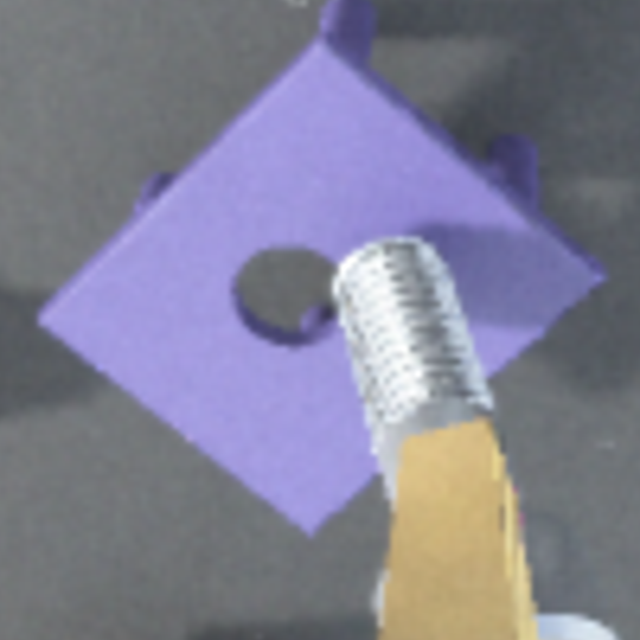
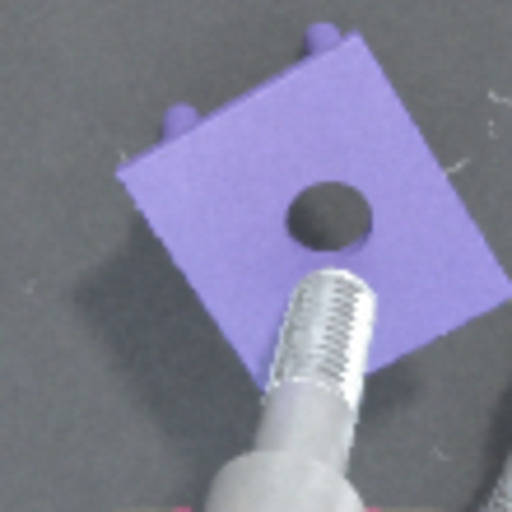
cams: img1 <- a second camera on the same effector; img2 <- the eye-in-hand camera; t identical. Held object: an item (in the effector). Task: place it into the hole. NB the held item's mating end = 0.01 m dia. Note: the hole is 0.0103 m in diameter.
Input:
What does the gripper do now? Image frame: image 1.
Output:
Swing the item's back end 17 degrees left and 8 degrees to the near side, pivoting on its leading end. Move the item 8.1 mm left and 4.4 mm to the far side. Then guide it straight in.
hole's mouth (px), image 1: x=290, y=296
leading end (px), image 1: x=389, y=277
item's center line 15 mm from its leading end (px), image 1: x=429, y=408
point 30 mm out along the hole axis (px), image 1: x=245, y=530
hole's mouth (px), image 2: x=329, y=222
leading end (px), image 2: x=334, y=300
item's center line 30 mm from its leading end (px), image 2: x=289, y=497
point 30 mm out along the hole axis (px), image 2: x=361, y=356
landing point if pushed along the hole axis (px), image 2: x=333, y=293
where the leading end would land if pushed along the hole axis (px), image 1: x=390, y=267
